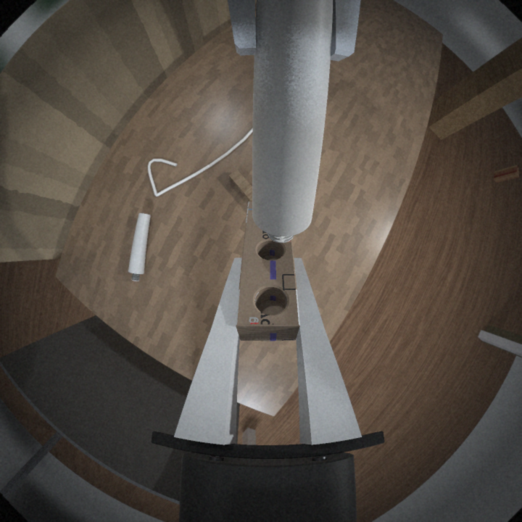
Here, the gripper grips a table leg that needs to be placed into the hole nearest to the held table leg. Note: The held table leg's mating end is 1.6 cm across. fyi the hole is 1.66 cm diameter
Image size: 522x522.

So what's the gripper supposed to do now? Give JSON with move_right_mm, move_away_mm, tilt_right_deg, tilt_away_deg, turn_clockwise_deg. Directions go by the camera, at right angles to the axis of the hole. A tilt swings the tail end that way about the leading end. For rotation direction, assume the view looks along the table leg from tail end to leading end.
{"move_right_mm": -5.6, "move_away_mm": -2.0, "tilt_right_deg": -1, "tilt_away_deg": 6, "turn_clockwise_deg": 0}
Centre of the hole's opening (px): (270, 249)
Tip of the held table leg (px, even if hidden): (280, 233)
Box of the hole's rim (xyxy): [257, 239, 284, 259]
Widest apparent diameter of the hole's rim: 27 px
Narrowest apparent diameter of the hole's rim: 20 px
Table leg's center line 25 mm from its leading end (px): (283, 199)
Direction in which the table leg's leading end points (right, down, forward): [-0.01, 0.56, 0.83]
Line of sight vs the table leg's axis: 42 deg
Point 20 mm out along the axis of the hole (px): (270, 223)
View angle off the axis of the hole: 44 deg
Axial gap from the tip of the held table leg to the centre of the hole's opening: 11 mm
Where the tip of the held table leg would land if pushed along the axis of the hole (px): (279, 247)
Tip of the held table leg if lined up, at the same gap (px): (270, 235)
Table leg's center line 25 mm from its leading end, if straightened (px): (282, 196)
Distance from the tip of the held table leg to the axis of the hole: 6 mm
